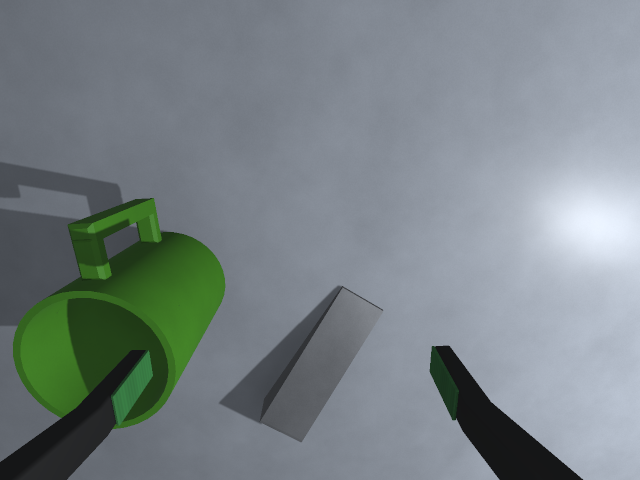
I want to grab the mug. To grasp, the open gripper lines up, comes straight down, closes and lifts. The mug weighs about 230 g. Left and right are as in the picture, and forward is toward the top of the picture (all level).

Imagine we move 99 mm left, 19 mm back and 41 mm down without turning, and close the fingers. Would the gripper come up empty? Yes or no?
No

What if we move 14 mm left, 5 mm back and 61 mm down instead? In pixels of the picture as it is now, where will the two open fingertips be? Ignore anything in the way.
[174, 302] and [367, 299]
